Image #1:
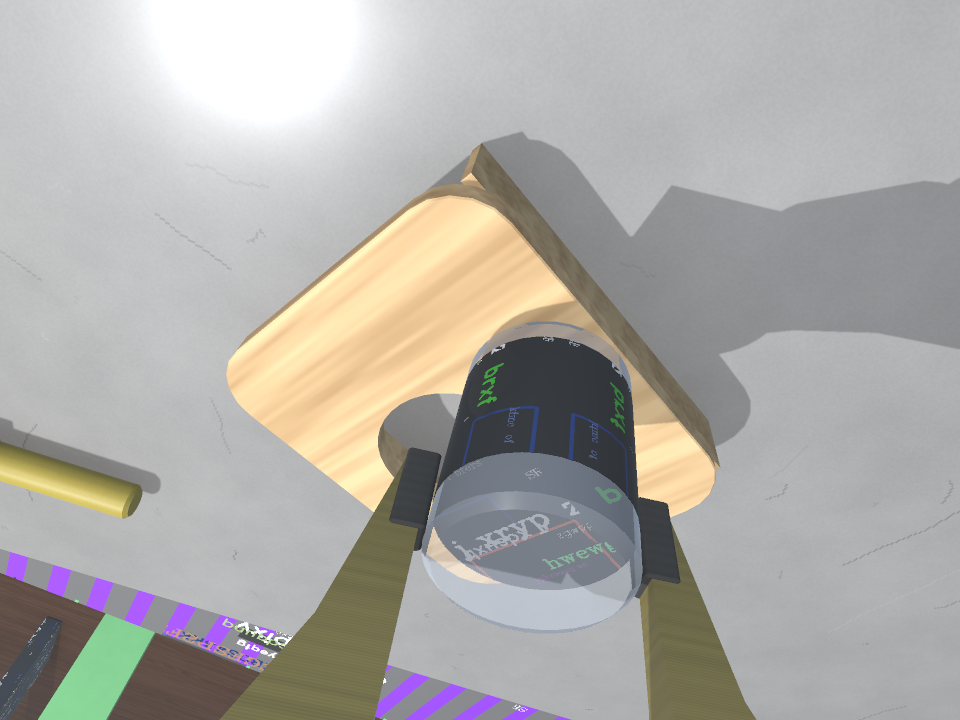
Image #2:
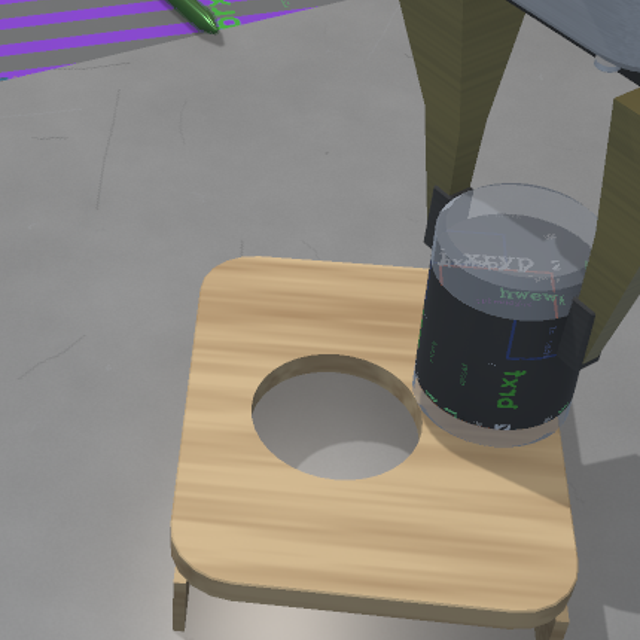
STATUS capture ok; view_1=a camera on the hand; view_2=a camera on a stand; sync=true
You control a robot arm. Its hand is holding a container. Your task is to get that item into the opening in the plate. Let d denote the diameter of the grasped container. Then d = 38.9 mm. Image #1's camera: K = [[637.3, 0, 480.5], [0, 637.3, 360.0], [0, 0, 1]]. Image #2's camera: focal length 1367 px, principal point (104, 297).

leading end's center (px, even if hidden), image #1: (548, 384)
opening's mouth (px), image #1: (454, 453)
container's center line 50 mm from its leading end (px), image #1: (530, 557)
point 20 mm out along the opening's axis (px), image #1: (442, 509)
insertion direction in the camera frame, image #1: [0.11, -0.59, 0.80]
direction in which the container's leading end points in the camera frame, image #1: [0.15, -0.59, 0.79]
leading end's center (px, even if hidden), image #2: (489, 396)
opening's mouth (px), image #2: (336, 414)
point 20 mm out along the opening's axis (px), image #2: (344, 359)
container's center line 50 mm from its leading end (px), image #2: (520, 242)
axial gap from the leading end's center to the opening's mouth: 4.1 mm
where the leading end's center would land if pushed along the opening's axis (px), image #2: (486, 406)
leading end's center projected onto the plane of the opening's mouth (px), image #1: (549, 374)

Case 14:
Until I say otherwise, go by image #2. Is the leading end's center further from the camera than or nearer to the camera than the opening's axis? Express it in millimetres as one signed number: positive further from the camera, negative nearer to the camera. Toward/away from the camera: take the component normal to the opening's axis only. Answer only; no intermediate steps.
13.1

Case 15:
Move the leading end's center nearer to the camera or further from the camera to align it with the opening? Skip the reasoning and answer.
nearer

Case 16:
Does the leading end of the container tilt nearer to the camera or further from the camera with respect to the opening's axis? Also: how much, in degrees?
nearer, 1.3°

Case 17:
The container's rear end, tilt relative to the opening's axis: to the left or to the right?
left

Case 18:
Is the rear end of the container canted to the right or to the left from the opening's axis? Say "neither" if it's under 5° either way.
neither

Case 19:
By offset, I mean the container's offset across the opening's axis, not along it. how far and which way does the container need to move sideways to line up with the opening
36.4 mm left

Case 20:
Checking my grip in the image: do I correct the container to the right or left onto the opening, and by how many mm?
Left, 36.4 mm
